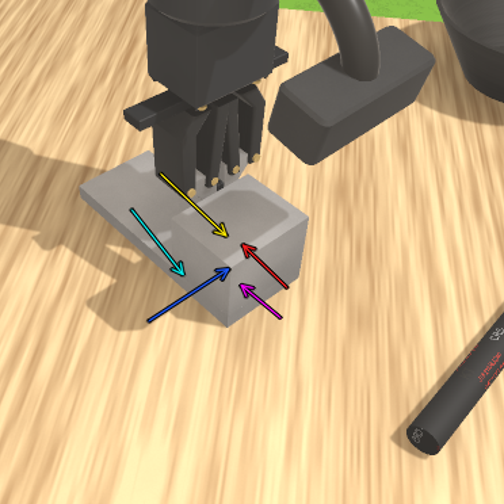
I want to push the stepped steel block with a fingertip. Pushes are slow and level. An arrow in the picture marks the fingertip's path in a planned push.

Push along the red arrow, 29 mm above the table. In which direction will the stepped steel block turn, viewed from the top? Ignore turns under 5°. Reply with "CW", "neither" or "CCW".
neither
